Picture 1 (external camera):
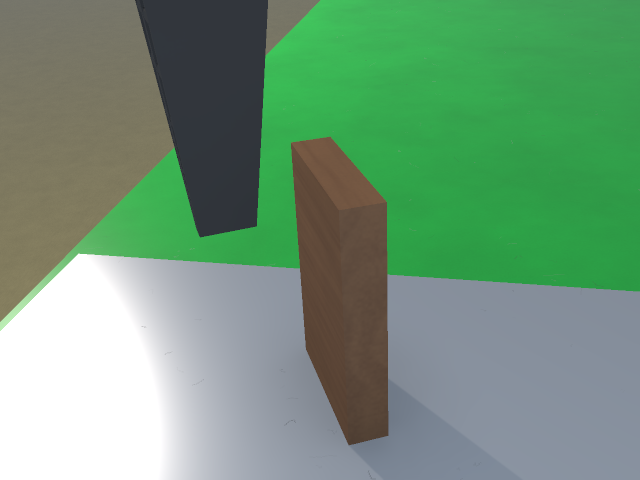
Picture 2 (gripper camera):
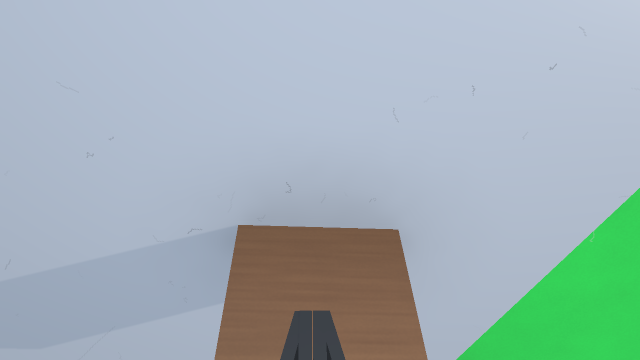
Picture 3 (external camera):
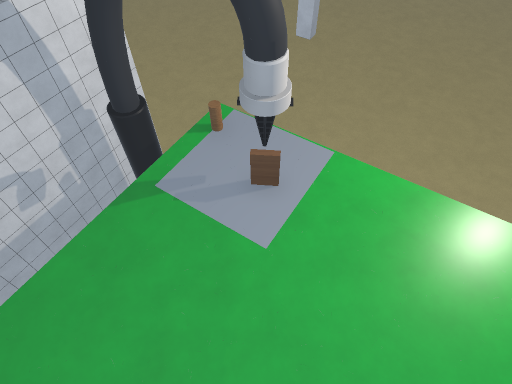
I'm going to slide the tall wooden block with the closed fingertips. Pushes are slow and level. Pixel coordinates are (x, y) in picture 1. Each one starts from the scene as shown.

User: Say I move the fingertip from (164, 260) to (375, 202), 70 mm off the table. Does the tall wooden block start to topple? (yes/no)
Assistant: yes

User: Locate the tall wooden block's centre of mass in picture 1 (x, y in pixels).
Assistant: (339, 288)

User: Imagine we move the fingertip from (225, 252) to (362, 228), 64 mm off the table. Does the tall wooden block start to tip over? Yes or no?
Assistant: Yes
